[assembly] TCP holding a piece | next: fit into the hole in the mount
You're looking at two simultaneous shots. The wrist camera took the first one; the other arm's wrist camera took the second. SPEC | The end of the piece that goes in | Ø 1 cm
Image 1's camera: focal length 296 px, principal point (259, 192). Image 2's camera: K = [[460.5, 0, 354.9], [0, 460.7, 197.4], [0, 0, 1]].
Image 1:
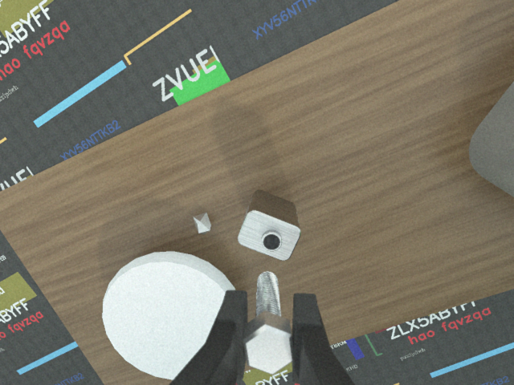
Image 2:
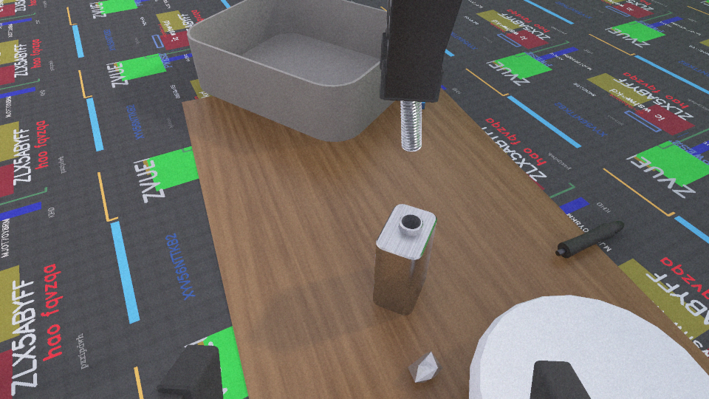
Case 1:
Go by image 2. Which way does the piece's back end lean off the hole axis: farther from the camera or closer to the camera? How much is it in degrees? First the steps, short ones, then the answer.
Tip at (411, 146)
20 mm back along its center line: (411, 111)
If it were straight, that would be at (415, 112)
The difference has a component of 0.7 px farther from the camera
At about 1.21 px/mm, that's 0.7 / 1.21 = 0.6 mm
Its back end leans asin(0.6 / 20) = 2° that way, so its tip points closer to the camera
Answer: 2° farther
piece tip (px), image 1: (267, 280)
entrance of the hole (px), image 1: (271, 242)
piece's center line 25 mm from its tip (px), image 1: (268, 308)
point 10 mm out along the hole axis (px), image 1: (271, 248)
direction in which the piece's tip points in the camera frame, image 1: [0.02, -0.16, 0.99]
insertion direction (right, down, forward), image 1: [0.06, -0.25, 0.97]
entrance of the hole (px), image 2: (411, 221)
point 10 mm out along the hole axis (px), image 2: (412, 209)
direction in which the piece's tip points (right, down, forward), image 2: [0.09, 0.74, 0.67]
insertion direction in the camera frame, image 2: [-0.01, 0.71, 0.70]
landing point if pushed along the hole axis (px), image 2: (402, 222)
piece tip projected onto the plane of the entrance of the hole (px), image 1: (270, 235)
